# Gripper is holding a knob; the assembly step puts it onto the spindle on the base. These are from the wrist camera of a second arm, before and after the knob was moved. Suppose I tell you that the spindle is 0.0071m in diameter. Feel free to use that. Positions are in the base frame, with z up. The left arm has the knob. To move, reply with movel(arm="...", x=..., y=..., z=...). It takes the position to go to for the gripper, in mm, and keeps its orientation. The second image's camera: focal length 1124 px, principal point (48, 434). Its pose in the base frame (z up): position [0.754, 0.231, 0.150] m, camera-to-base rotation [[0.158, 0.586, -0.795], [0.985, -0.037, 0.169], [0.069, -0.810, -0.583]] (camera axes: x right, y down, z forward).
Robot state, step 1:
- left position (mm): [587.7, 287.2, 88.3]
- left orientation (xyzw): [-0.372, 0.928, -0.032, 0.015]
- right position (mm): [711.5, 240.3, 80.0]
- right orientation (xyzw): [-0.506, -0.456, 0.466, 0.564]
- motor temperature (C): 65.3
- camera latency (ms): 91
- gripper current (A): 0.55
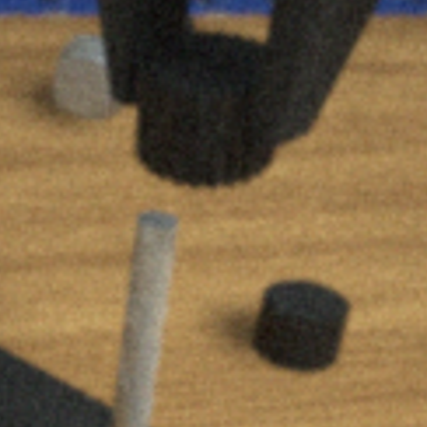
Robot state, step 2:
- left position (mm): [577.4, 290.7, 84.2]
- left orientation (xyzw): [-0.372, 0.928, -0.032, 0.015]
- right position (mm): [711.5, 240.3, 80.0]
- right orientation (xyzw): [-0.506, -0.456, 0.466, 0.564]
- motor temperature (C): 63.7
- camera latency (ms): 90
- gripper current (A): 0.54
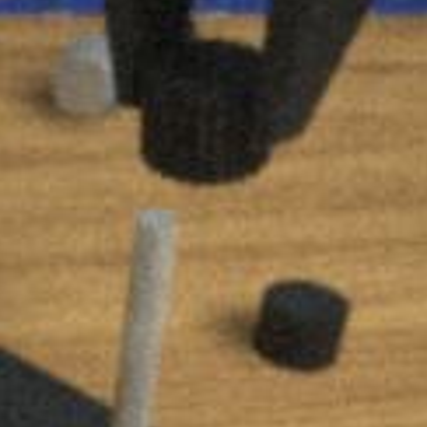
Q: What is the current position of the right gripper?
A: [711.5, 240.3, 80.0]

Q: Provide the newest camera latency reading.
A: 90 ms

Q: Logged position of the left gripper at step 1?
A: [587.7, 287.2, 88.3]

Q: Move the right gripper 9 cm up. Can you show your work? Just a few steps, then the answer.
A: Now at [711.5, 240.3, 80.0]
Move by [0.0, 0.0, 90.0]
x: 711.5 + 0.0 = 711.5
y: 240.3 + 0.0 = 240.3
z: 80.0 + 90.0 = 170.0
So: movel(arm="right", x=711.5, y=240.3, z=170.0)
